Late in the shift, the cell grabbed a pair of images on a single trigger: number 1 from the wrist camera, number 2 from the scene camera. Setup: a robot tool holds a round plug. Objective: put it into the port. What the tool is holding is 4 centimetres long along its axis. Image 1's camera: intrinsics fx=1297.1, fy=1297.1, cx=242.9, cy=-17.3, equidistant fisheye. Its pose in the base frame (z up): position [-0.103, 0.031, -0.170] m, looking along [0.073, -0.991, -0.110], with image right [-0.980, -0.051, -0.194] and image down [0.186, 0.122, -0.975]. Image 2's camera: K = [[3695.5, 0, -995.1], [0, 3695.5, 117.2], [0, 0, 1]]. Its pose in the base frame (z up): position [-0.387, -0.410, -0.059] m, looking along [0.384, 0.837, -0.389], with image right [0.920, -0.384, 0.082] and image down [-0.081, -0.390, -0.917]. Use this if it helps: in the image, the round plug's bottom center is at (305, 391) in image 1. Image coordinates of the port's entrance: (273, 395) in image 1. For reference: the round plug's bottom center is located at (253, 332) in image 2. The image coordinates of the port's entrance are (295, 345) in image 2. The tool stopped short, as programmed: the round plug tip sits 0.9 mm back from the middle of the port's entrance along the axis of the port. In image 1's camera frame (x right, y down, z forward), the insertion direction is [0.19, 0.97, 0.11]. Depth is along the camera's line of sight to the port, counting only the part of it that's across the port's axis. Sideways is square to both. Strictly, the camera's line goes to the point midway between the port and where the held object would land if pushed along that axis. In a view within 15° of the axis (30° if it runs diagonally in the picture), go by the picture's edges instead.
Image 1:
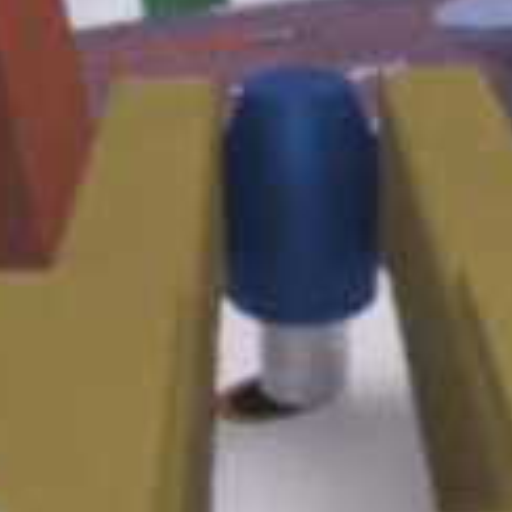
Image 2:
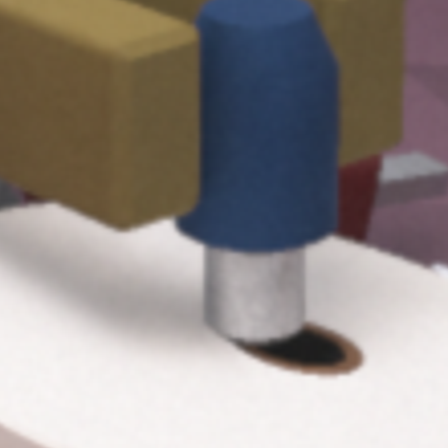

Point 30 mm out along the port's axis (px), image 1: (225, 169)
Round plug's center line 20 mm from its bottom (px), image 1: (301, 246)
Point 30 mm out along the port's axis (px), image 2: (353, 109)
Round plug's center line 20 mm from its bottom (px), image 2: (255, 173)
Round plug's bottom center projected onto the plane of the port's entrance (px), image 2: (252, 339)
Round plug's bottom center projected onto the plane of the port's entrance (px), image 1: (306, 398)
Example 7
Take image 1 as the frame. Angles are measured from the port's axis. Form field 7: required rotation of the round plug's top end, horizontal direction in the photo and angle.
Left, 8°
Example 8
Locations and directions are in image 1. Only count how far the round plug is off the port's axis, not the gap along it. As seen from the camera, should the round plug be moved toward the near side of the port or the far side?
far
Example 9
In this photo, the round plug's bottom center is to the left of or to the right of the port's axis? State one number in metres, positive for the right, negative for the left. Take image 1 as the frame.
0.0040
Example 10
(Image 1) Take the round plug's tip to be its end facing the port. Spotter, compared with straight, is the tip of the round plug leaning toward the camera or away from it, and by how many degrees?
Away from the camera, 7°
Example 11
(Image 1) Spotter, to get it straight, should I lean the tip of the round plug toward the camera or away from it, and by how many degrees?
Toward the camera, 7°
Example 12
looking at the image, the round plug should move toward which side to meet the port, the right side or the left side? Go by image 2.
the right side
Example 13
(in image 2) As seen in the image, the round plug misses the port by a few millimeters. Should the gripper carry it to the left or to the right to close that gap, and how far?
To the right, 4.8 mm
